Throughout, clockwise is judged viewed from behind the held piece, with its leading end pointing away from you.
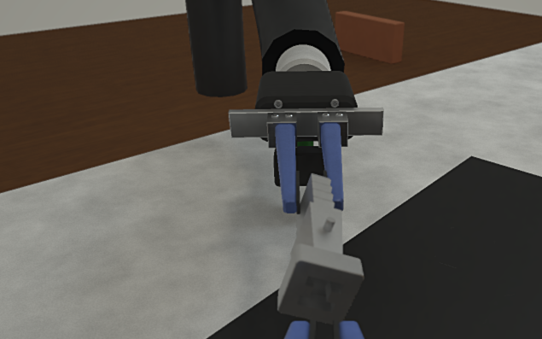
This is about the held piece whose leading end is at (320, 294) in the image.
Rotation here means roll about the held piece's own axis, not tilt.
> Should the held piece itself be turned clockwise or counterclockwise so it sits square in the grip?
clockwise
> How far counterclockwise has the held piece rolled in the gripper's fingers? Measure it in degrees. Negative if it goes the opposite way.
19
